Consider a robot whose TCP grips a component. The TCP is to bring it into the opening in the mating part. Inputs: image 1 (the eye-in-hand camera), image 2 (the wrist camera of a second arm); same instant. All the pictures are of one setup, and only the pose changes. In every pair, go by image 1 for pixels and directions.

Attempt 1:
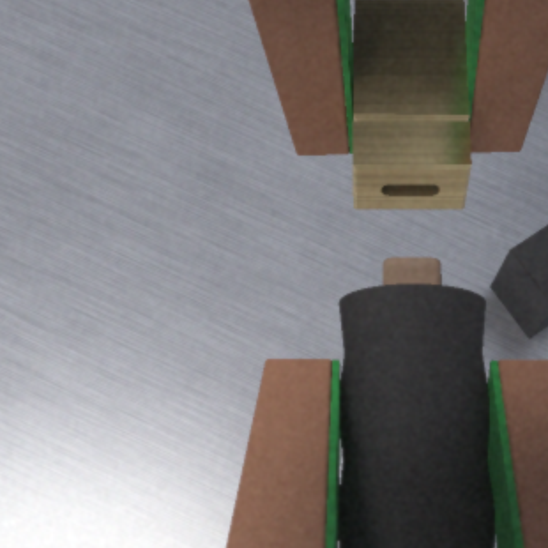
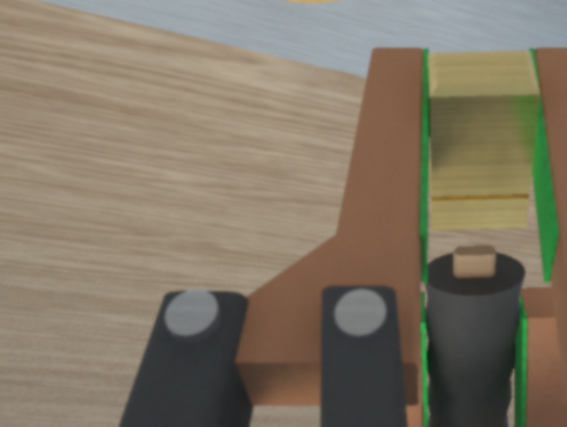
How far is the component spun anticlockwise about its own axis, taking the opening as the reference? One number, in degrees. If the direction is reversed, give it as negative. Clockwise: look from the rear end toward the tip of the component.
0
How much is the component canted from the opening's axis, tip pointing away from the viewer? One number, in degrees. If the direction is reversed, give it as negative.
0
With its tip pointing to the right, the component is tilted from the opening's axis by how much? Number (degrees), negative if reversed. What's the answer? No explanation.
0

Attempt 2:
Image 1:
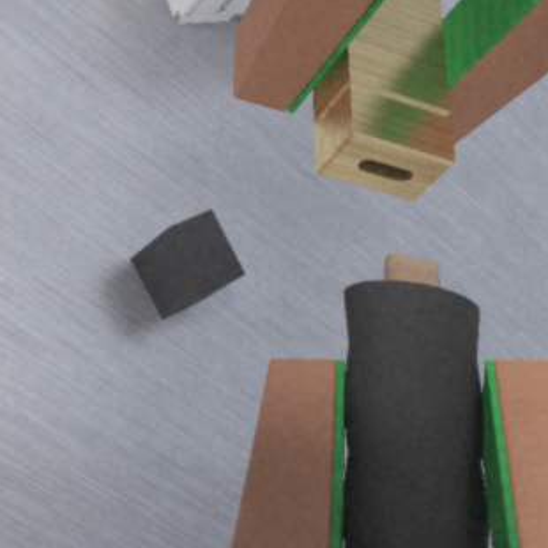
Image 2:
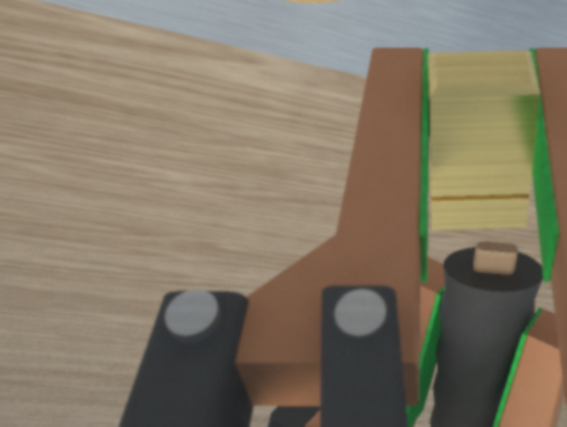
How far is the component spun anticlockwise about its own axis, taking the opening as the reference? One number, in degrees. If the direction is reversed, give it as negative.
6
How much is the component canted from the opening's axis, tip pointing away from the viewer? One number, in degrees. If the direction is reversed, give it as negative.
2
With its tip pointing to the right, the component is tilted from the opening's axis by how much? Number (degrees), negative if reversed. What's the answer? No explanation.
3

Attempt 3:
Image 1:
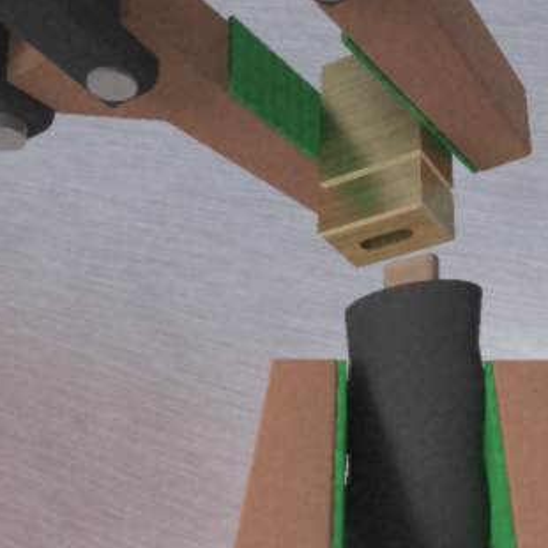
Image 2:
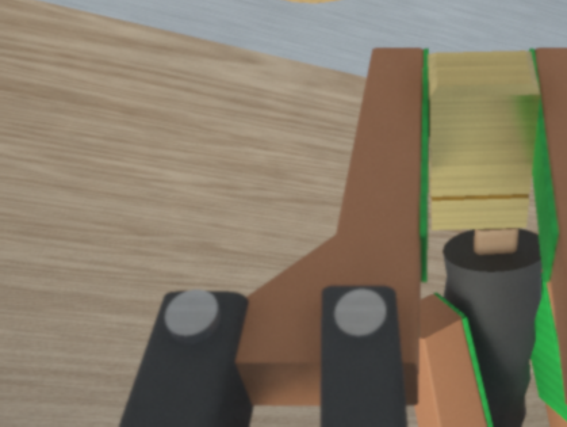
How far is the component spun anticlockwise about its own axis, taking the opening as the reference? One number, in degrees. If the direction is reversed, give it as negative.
-2
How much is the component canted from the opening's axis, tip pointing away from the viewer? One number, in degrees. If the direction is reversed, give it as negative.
0
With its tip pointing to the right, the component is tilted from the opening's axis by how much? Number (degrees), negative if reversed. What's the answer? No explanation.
0
